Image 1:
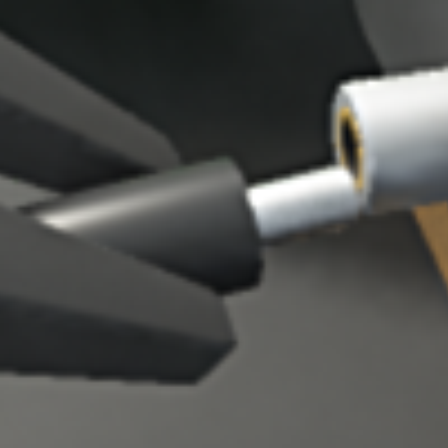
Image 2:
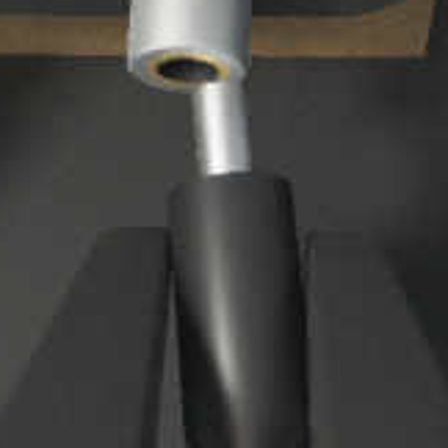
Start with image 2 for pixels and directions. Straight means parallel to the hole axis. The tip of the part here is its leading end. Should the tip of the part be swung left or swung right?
It should be swung right.

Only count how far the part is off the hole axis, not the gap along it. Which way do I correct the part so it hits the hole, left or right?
left

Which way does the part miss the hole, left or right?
right

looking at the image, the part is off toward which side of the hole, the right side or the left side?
the right side

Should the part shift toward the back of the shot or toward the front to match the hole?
Toward the front

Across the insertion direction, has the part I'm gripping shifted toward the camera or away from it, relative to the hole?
It has shifted away from the camera.
